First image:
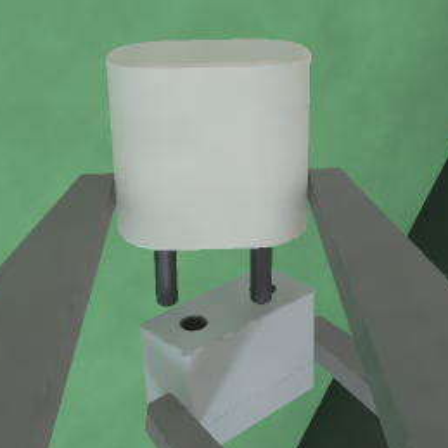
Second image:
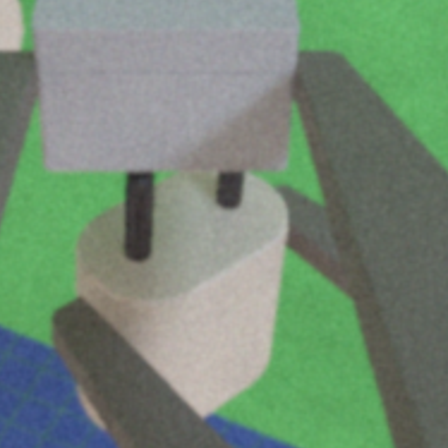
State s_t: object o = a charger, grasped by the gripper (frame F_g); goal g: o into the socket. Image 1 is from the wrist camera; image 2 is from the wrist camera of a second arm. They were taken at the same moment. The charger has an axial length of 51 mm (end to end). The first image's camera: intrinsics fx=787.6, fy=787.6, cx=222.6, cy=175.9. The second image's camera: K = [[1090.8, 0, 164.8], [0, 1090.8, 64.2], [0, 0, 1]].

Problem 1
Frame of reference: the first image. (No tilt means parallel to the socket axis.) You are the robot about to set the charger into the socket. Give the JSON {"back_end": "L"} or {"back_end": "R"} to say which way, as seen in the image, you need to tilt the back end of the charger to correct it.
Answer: {"back_end": "L"}

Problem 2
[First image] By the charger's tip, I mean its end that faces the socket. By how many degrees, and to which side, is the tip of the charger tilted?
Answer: 2° to the left

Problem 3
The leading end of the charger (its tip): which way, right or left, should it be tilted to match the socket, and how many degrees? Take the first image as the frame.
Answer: Right, 2°

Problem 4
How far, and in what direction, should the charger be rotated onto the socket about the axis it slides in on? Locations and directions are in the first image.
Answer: 40 degrees counterclockwise

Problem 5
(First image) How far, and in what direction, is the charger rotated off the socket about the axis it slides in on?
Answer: 40 degrees clockwise

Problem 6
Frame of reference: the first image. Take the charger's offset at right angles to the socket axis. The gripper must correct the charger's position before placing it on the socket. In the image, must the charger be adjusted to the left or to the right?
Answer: To the right

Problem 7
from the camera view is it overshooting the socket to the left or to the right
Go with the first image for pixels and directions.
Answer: to the left

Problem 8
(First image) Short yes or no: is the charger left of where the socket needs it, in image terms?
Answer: Yes

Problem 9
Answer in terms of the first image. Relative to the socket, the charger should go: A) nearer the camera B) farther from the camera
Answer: B
